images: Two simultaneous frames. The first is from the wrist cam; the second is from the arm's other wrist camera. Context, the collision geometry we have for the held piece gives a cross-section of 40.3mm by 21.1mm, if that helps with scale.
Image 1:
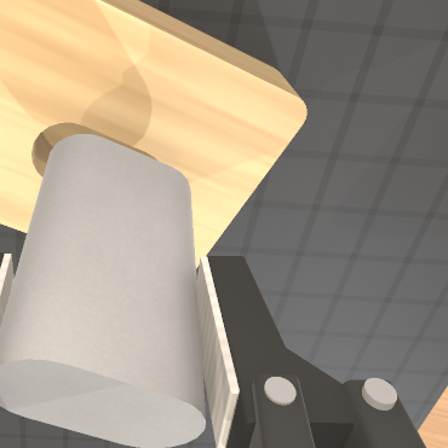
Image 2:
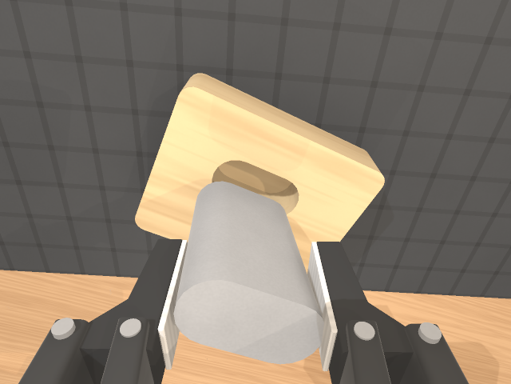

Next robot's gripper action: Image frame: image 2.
Swing the held piece's rear end 4° left and 8° farther from the camera, pivoting on its leading end. Shift the held piece 6 mm right and 4 mm closer to the camera. Then guide it straight in.
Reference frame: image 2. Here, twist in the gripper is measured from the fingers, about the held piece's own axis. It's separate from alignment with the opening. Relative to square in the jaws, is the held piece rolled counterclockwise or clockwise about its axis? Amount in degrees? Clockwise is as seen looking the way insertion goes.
clockwise, 24°
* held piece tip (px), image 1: (120, 179)
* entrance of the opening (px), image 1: (99, 169)
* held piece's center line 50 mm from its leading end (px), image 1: (103, 343)
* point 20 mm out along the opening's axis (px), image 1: (97, 207)
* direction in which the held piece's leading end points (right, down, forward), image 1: [0.07, -0.64, 0.77]
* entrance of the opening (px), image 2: (256, 190)
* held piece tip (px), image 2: (242, 212)
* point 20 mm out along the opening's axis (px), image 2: (256, 216)
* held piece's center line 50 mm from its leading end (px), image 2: (249, 291)
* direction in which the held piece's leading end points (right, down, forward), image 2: [-0.08, -0.40, 0.91]
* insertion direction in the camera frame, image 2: [0.00, -0.52, 0.85]
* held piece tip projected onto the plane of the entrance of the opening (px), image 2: (243, 197)
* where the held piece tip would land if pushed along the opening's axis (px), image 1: (119, 157)
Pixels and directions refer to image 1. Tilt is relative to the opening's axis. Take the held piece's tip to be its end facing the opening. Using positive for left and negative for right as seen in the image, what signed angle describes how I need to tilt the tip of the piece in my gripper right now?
4°
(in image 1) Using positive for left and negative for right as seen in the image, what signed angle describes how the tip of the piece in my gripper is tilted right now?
-4°
